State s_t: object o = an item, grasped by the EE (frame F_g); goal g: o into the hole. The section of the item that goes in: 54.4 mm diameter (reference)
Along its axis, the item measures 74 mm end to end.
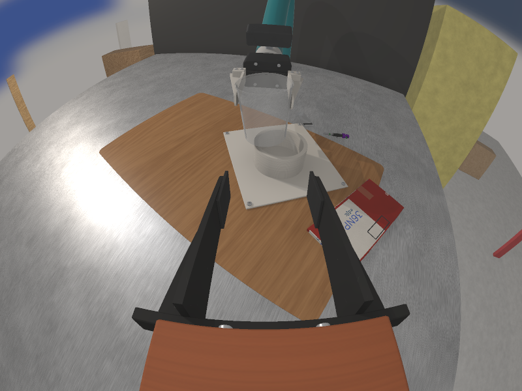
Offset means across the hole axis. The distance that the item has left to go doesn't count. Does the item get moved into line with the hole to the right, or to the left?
right
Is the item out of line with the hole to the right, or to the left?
left
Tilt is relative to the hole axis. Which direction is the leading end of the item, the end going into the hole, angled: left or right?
right
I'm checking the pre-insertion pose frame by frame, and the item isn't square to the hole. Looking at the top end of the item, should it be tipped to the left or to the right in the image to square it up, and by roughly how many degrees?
To the right, about 4°
